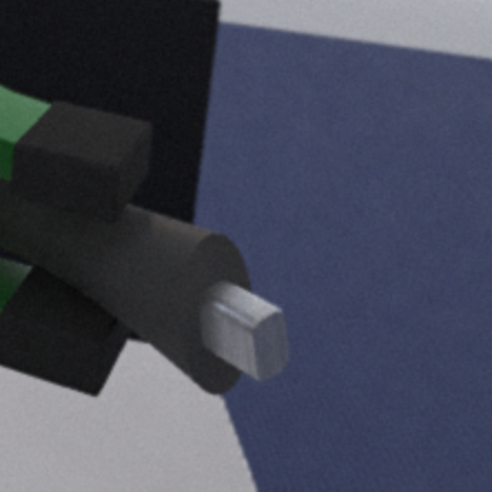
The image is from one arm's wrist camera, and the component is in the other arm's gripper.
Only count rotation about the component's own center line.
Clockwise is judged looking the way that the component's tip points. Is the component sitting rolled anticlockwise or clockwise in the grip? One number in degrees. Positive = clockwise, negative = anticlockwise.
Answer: 17.2
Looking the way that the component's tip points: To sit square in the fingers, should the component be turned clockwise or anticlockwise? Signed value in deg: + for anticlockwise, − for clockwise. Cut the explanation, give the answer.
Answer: 17.2
